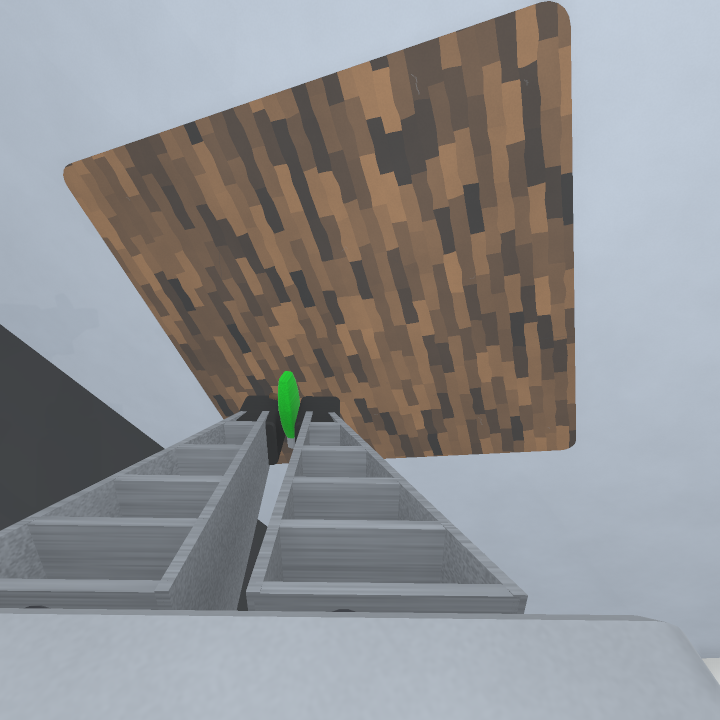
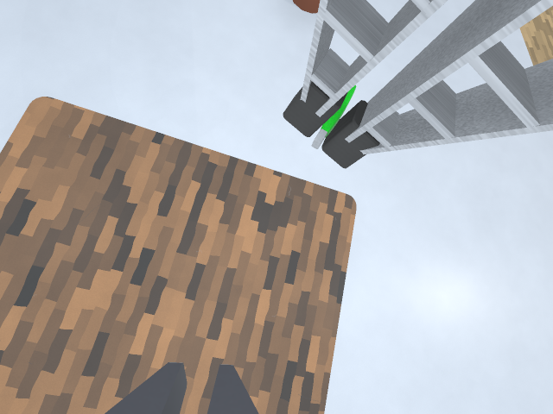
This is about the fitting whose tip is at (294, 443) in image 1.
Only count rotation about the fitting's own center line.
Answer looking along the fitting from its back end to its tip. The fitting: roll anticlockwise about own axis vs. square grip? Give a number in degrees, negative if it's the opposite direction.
-18

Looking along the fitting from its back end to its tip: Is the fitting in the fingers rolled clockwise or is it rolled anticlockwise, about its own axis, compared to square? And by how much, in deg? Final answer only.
clockwise, 18 degrees
